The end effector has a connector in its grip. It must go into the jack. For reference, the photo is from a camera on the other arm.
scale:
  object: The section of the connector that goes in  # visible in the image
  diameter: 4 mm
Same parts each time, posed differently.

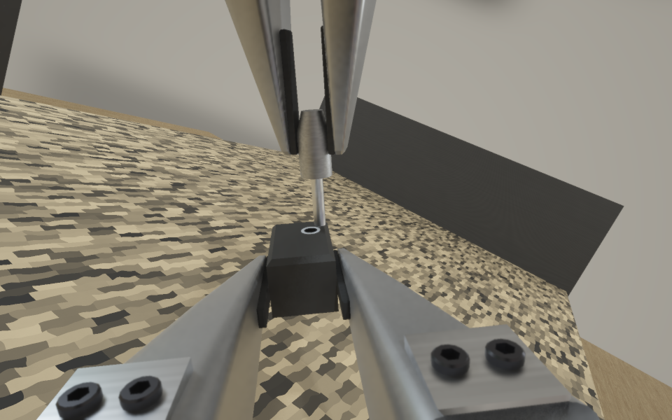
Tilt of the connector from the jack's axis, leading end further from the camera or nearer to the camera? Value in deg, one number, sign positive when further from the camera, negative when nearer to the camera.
0
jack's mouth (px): (310, 230)
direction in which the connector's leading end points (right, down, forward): [0.06, 0.94, 0.32]

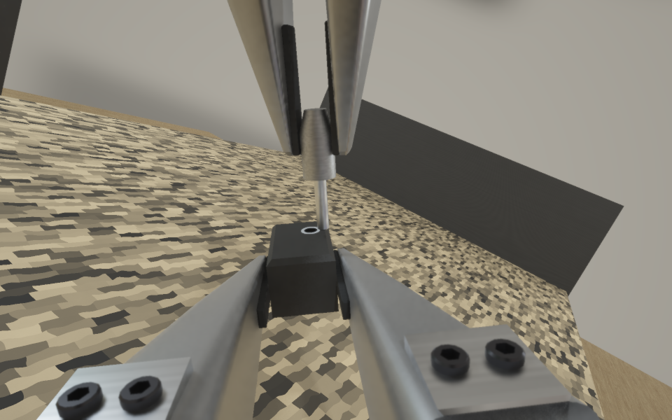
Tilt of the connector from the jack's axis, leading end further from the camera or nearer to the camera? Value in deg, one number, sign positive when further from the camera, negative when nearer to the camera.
0
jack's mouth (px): (310, 230)
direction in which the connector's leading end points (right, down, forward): [0.06, 0.94, 0.32]

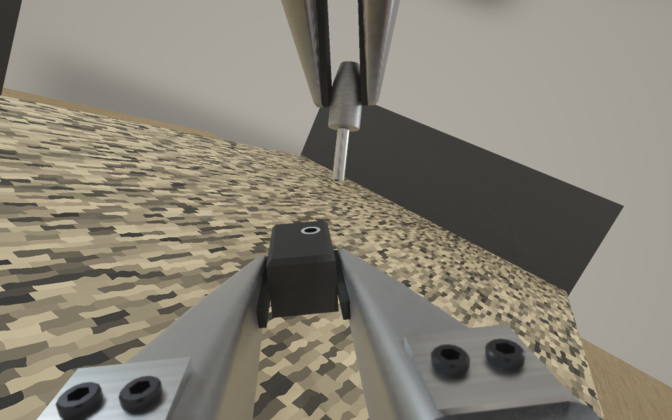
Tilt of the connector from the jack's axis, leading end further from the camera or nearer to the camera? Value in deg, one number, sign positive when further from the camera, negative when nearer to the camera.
-19
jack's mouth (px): (310, 230)
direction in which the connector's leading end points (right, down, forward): [-0.11, 0.99, -0.01]

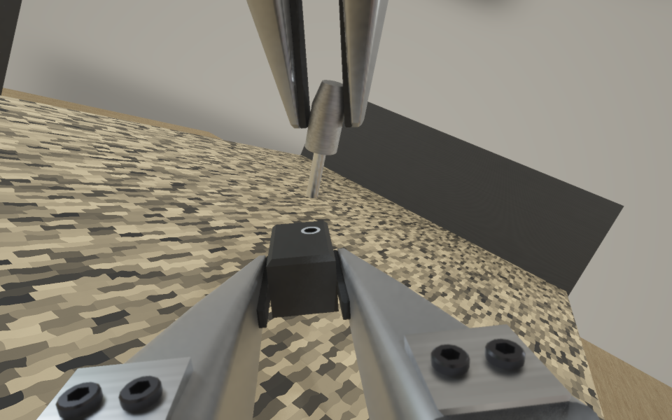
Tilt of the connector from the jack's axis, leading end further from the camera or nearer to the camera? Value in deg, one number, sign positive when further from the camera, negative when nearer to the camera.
12
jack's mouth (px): (310, 230)
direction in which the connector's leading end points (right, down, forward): [-0.19, 0.86, 0.48]

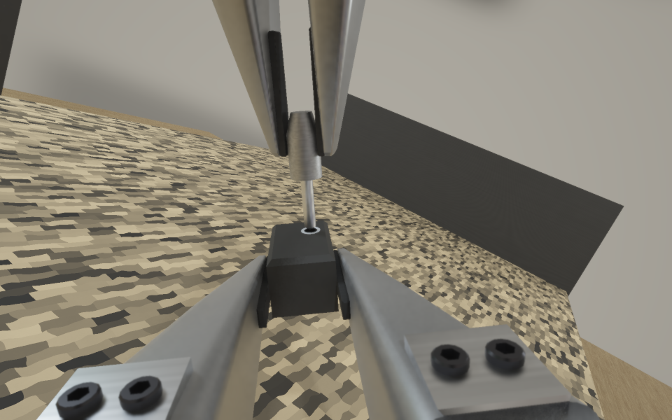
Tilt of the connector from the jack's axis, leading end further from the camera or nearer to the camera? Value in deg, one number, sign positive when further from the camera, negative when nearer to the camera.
0
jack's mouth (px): (310, 230)
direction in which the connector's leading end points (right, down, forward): [0.06, 0.94, 0.32]
